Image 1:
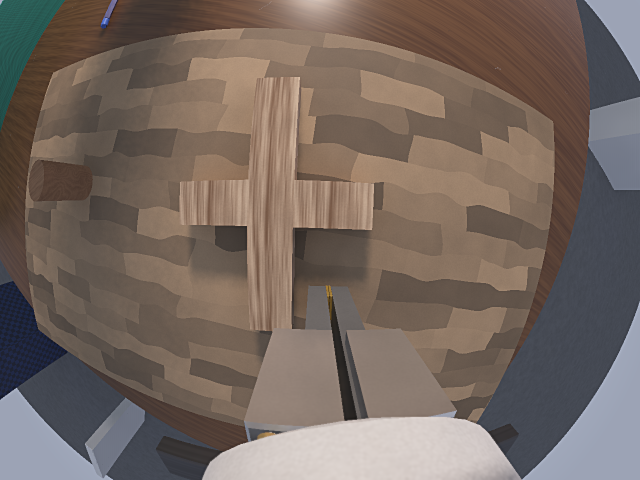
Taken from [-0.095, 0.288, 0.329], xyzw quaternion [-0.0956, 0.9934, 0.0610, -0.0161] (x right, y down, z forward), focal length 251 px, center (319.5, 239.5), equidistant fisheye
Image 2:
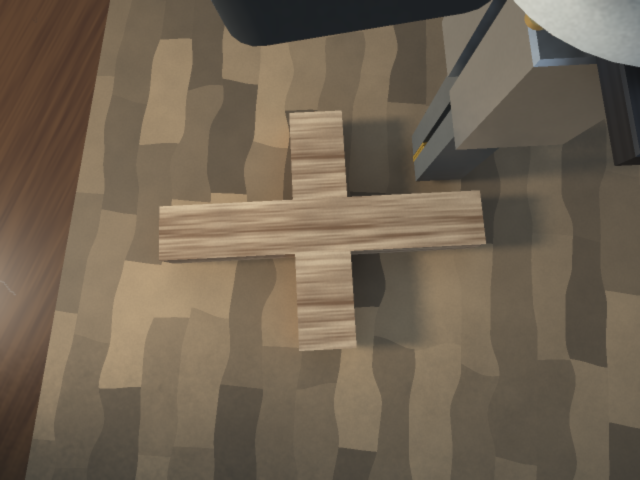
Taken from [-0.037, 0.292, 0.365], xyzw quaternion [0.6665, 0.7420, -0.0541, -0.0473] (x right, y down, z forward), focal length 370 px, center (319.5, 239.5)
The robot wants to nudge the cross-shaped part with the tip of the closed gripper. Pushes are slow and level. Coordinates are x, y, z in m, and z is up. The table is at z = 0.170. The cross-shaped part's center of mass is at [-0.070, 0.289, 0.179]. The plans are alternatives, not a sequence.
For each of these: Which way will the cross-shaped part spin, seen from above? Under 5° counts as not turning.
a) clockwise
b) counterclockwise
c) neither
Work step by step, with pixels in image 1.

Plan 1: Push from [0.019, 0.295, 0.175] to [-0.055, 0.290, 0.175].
Center of mass: [272, 203]
Path: [154, 192] to [250, 200]
Looking along the push, its line passes 0.001 m left of the center of mass.
That leaves almost no lever to turn it.
Answer: c

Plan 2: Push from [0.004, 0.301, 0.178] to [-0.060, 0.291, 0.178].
Center of mass: [272, 203]
Path: [167, 203] to [256, 203]
The line of the push goes through the center of mass.
That leaves almost no lever to turn it.
Answer: c
